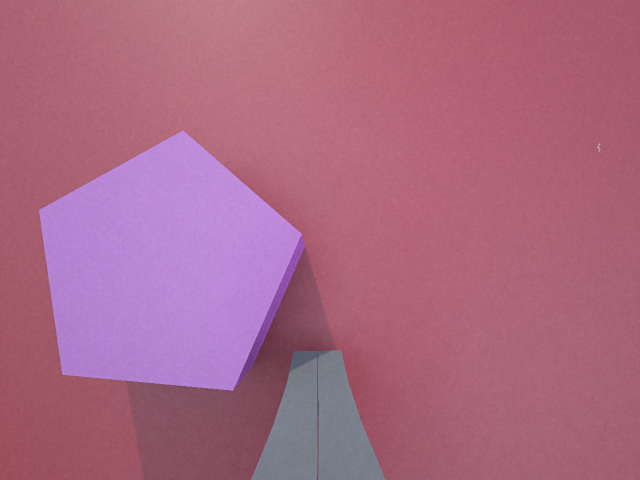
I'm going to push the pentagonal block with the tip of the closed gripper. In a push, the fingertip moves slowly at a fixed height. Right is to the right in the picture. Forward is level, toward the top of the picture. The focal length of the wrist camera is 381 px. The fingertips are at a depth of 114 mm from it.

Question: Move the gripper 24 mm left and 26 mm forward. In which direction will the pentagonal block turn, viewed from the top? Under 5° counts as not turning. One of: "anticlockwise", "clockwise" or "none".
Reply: anticlockwise

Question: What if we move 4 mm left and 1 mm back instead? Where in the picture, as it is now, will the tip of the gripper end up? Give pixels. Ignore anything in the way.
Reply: [303, 366]
